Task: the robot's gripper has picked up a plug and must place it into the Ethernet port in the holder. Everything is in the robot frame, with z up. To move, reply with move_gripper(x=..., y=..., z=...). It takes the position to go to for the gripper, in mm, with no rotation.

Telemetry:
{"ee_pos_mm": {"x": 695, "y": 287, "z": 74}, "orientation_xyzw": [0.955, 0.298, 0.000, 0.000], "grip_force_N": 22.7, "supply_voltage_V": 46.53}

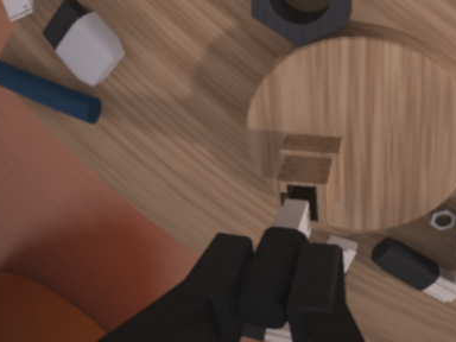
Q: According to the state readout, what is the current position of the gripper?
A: {"x": 695, "y": 287, "z": 74}

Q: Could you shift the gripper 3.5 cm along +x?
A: move_gripper(x=730, y=287, z=74)
